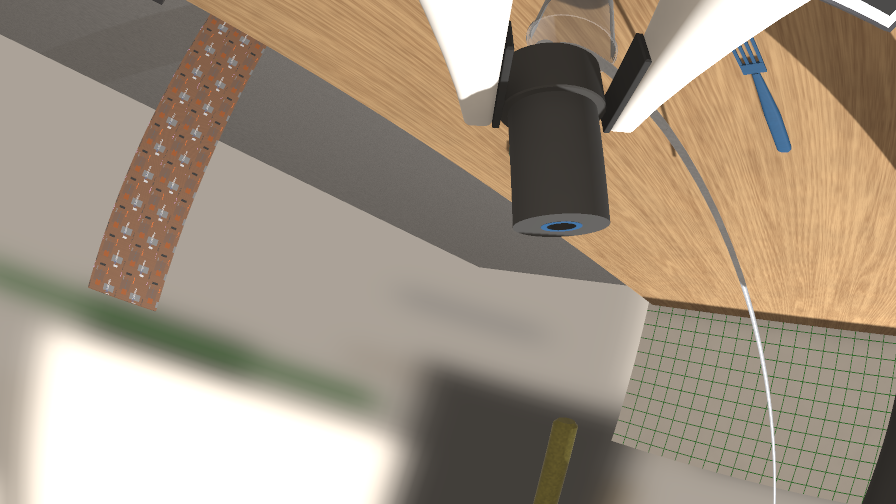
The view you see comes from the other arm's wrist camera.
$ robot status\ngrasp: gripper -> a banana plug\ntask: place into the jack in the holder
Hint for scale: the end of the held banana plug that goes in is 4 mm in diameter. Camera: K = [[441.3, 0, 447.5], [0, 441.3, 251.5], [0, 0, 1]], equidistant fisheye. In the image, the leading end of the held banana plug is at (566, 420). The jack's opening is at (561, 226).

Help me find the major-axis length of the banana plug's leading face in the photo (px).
18 px
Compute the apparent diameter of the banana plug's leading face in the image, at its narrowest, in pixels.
6 px
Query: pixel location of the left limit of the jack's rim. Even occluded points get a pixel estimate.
(546, 227)
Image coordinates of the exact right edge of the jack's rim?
(576, 225)
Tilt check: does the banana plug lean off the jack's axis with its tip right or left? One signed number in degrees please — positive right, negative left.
11
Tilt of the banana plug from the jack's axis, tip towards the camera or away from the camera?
Towards
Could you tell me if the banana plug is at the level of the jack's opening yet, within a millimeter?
No
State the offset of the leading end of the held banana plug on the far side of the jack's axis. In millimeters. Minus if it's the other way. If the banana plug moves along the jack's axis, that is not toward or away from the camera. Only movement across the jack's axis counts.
3.6
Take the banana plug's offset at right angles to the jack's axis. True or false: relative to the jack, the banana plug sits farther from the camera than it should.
True
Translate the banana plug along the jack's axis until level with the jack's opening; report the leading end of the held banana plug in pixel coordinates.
(562, 231)
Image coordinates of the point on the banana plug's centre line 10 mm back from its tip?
(552, 476)
